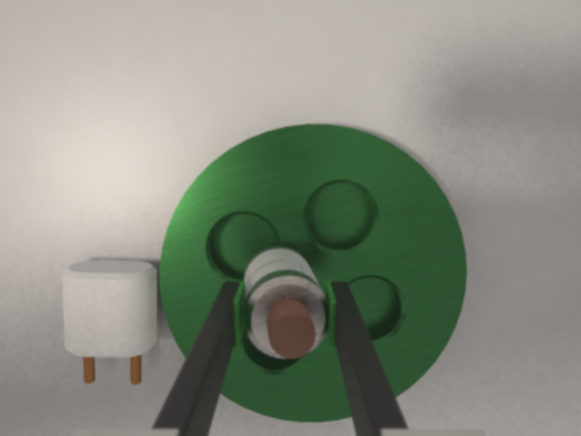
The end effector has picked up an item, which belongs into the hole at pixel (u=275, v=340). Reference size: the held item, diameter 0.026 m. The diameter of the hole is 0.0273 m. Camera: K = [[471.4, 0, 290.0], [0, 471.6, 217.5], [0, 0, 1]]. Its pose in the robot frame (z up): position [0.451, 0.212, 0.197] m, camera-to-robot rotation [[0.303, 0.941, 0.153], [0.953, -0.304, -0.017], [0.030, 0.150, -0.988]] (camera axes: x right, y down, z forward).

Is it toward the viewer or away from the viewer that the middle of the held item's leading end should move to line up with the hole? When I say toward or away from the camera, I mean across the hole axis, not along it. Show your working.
Leading end at (277, 277), hole at (275, 340)
Gap along the axis ≈ 5.0 mm
Pushed straight in, it lands at (277, 273)
Its miss has a component of 66.5 px toward the viewer
Scale that way ≈ 2.36 px/mm
Offset = 66.5 / 2.36 = 28.2 mm
=> away

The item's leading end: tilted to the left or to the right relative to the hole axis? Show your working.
Leading end at (277, 277)
50 mm back along its center line: (289, 324)
If it were straight, that would be at (277, 325)
The difference has a component of 11.6 px to the right
At about 3.47 px/mm, that's 11.6 / 3.47 = 3.3 mm
Its rear end leans asin(3.3 / 50) = 4° that way, so its leading end points to the left
=> left

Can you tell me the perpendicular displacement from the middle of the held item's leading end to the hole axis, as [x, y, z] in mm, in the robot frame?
[26.6, -9.5, 0.0]

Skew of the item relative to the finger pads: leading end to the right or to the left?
left

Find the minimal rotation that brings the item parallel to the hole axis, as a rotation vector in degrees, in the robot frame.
[4, -1, 0]

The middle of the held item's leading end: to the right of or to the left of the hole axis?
right

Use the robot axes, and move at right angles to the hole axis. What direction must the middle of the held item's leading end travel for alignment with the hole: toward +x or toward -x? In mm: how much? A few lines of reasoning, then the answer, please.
Move to the right ≈ -1.0 mm, along [0.31, 0.95, 0.00]
Move away from the viewer ≈ 28.3 mm, along [0.95, -0.31, 0.00]
x: -1.0 × 0.31 + 28.3 × 0.95 = 26.6 mm
=> +x, 26.6 mm

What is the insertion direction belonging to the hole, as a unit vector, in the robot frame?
[0.00, 0.00, -1.00]

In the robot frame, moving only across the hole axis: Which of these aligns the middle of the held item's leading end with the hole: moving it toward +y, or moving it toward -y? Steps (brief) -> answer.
Move to the right ≈ -1.0 mm, along [0.31, 0.95, 0.00]
Move away from the viewer ≈ 28.3 mm, along [0.95, -0.31, 0.00]
y: -1.0 × 0.95 + 28.3 × -0.31 = -9.7 mm
=> -y

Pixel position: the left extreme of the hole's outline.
(242, 340)

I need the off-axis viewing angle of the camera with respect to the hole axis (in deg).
23°

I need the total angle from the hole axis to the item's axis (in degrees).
4°
